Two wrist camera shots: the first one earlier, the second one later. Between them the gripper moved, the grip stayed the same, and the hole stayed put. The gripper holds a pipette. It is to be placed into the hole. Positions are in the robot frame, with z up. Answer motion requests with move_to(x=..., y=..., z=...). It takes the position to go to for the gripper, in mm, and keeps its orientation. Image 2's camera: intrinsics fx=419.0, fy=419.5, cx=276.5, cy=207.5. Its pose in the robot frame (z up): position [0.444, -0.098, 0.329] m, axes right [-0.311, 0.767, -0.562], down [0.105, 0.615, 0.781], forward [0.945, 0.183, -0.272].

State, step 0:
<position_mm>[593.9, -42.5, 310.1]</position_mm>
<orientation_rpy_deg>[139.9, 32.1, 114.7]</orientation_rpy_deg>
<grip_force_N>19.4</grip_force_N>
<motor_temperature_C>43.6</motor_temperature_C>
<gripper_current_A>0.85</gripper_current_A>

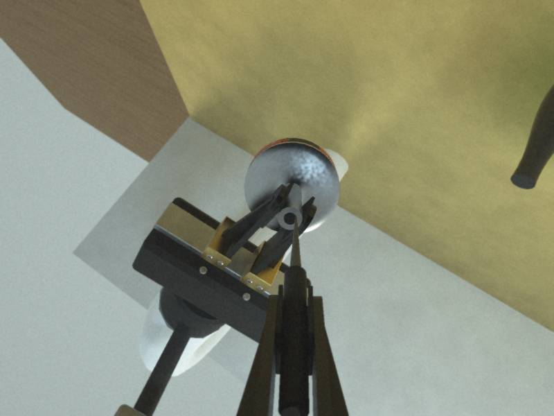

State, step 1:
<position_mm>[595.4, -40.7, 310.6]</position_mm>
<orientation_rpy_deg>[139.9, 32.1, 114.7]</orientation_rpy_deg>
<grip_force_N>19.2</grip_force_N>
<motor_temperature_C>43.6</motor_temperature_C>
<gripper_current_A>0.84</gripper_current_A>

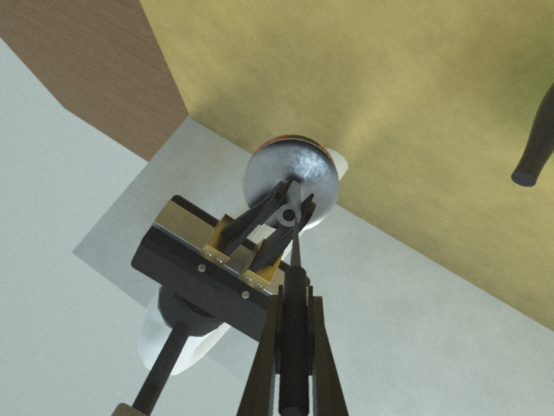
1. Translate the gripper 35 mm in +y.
move_to(x=595.4, y=-5.7, z=310.6)

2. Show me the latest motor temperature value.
43.6 C
